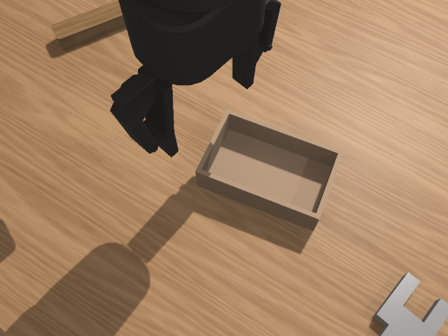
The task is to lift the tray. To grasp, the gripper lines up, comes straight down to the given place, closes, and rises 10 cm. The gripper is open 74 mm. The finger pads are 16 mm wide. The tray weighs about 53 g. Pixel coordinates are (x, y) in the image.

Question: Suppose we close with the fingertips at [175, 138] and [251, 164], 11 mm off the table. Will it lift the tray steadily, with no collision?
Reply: Yes.
